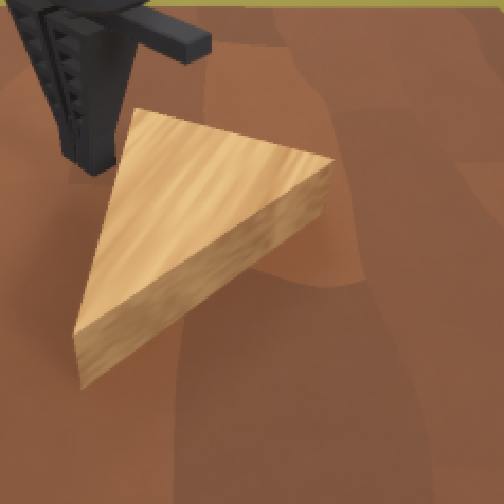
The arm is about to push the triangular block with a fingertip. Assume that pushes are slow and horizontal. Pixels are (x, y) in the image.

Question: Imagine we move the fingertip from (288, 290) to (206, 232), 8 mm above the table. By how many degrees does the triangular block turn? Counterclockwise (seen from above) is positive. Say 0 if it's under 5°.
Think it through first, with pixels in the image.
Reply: In the image, it goes mostly left.
The center of mass is at (188, 210). Projected to the push's height, it's at (188, 216).
The push's line passes through the center of mass.
Pushing left, through the center of mass, slides it with almost no turn.
Answer: 0
